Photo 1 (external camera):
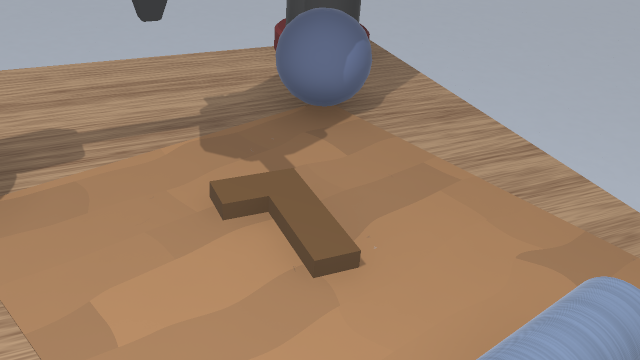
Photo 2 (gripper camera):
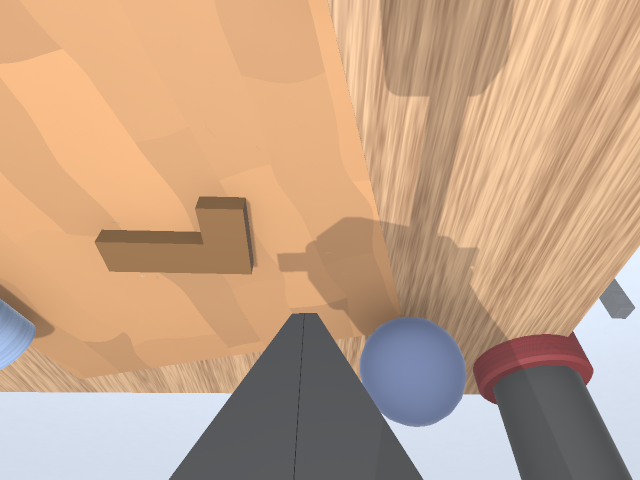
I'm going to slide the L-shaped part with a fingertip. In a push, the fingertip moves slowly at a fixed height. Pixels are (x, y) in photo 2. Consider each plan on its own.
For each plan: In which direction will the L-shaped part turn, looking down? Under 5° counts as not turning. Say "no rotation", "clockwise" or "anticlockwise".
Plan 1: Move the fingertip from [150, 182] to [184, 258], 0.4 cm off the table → anticlockwise
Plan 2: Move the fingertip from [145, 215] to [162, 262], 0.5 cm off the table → anticlockwise
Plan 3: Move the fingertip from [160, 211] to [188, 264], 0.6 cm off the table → anticlockwise
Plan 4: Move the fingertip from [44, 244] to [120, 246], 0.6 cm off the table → no rotation
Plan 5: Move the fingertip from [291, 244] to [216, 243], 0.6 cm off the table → no rotation
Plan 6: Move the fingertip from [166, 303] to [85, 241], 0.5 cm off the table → clockwise
